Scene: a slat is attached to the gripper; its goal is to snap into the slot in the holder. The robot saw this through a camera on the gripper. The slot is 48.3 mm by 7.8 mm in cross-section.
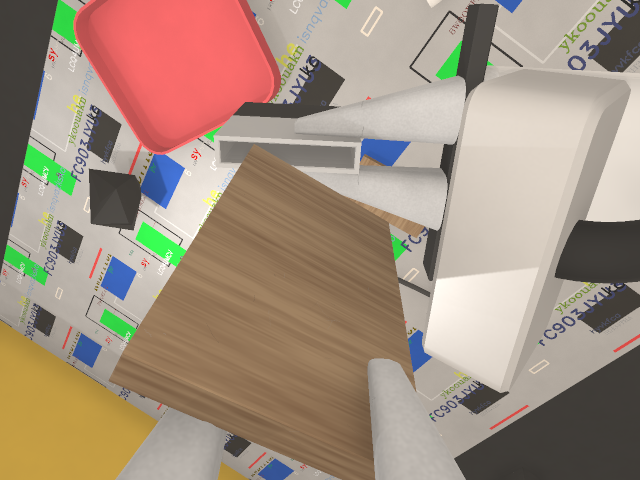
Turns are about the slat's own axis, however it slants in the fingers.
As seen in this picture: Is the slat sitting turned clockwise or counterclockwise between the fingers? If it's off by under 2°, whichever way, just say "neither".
clockwise
